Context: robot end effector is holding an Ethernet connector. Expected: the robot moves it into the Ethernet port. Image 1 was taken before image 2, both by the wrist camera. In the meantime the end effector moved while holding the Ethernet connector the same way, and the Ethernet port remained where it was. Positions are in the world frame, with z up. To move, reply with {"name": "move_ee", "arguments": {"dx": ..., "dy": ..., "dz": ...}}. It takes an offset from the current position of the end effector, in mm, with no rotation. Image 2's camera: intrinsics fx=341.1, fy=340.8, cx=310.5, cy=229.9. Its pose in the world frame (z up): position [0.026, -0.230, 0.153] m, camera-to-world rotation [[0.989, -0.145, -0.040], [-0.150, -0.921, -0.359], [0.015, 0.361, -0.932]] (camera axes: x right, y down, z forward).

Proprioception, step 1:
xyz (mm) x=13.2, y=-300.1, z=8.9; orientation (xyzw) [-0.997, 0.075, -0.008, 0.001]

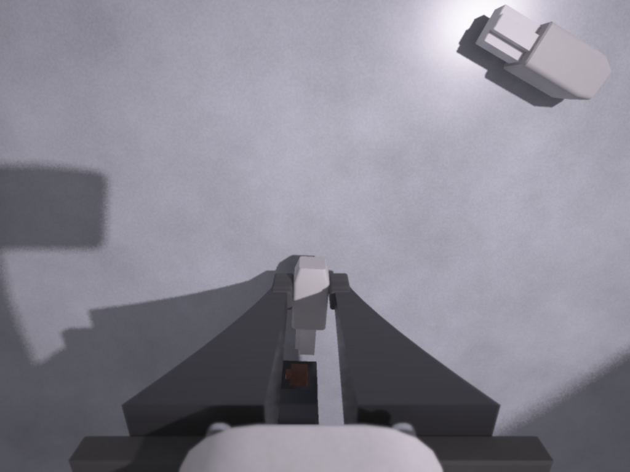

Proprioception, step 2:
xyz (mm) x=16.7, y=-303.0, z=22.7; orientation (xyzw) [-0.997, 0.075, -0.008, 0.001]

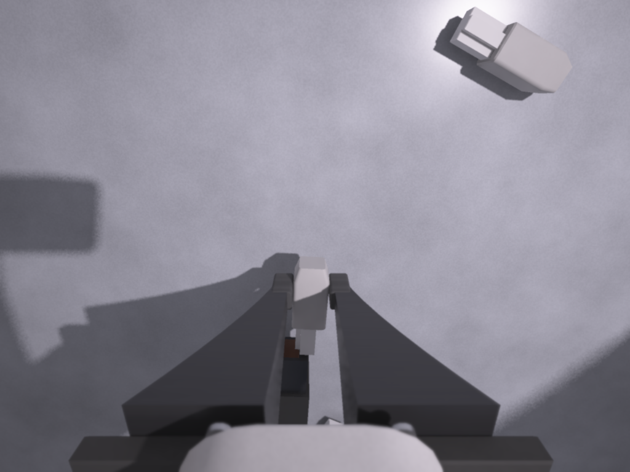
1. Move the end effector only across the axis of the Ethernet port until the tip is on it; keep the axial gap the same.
{"name": "move_ee", "arguments": {"dx": -7.2, "dy": 1.5, "dz": 0.1}}
